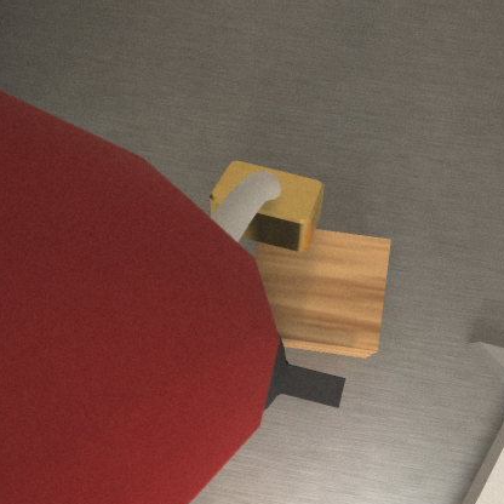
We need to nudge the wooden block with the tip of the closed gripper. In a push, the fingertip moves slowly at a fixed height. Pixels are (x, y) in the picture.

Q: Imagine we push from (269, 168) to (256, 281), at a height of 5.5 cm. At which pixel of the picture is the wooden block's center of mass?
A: (318, 297)

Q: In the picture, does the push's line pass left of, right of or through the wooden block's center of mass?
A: Left of it

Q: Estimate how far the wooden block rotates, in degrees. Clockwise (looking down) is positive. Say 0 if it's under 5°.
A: -29
